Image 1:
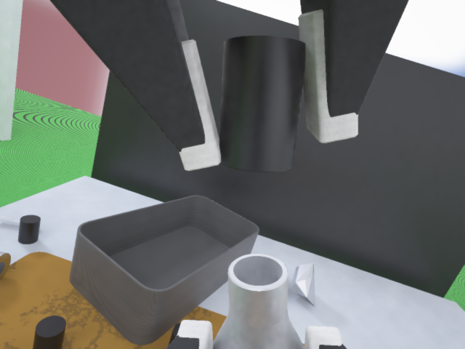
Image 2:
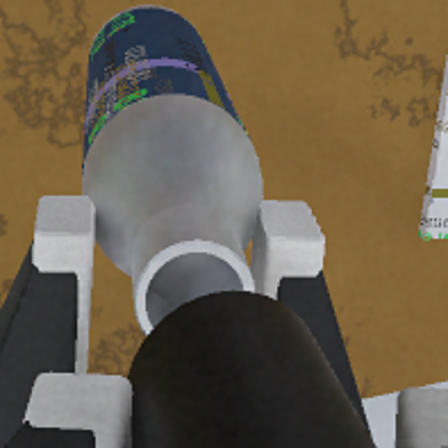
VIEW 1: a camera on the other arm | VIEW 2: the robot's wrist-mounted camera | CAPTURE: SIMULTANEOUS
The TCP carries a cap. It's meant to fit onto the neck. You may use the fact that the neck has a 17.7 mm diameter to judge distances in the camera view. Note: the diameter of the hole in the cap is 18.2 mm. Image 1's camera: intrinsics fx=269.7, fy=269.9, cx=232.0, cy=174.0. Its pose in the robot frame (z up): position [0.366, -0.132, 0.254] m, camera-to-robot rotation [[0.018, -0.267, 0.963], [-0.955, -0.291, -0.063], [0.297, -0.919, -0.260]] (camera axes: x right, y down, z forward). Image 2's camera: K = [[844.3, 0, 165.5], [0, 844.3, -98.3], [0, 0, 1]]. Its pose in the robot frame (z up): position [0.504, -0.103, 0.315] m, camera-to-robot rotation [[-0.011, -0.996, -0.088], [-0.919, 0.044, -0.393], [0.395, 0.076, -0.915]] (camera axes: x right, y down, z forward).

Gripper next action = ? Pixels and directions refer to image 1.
Tilt the cap's back end 5.0 degrees left, pivoting on its leading end. Shift the cap 0.6 mm right and 7.9 mm to the near side. Then push it straight on.
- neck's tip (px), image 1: x=257, y=269
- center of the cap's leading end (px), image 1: x=255, y=163
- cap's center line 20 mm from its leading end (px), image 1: x=261, y=91
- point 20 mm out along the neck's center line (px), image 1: x=257, y=206
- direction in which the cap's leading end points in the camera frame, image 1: [-0.06, 0.96, 0.26]
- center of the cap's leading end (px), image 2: x=225, y=386
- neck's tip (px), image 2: x=195, y=300
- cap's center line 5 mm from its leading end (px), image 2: x=236, y=417
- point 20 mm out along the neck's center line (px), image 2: x=213, y=392
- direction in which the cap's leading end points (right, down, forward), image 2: [-0.16, -0.08, 0.98]
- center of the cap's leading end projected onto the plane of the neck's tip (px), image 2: x=194, y=247
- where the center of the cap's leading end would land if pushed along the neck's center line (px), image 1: x=255, y=254
